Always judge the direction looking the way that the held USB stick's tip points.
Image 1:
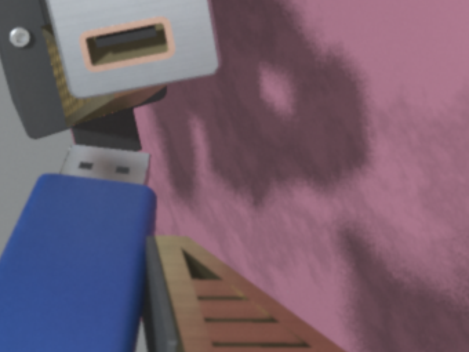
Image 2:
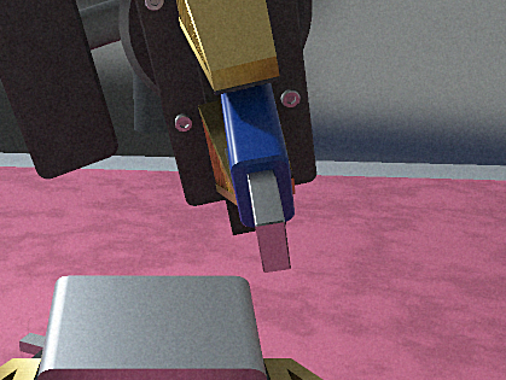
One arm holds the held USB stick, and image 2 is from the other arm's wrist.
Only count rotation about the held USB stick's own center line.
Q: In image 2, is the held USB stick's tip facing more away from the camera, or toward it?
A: Toward
